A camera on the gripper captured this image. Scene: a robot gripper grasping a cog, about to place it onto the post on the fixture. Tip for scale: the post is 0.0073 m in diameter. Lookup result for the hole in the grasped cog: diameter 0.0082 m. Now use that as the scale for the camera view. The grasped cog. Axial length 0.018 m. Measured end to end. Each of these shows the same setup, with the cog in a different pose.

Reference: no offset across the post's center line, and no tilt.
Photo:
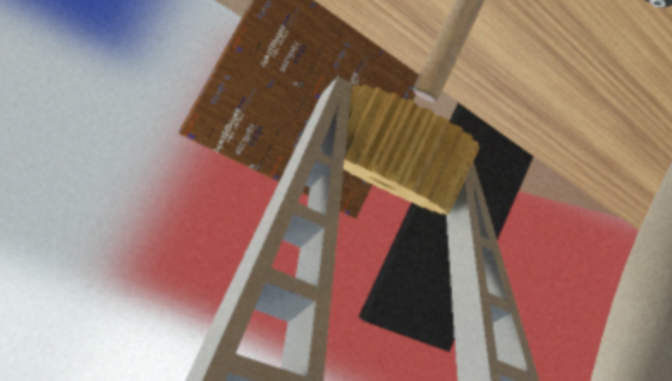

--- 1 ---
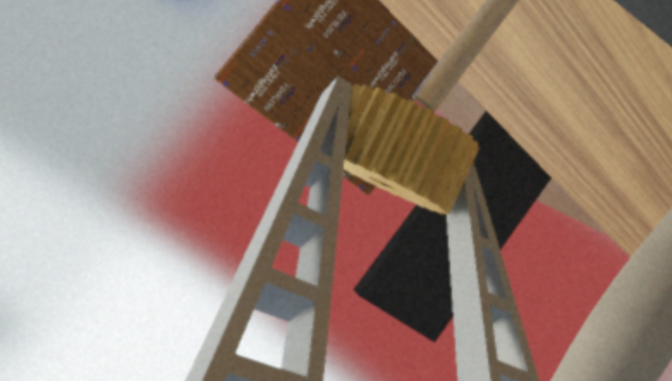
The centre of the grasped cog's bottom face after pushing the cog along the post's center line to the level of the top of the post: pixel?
(423, 106)

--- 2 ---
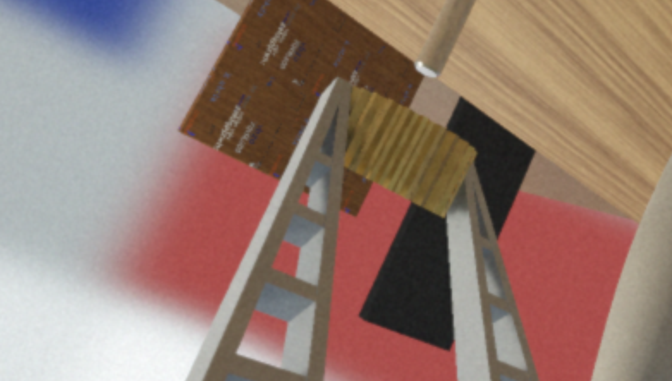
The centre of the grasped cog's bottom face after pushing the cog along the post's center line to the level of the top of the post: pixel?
(432, 79)
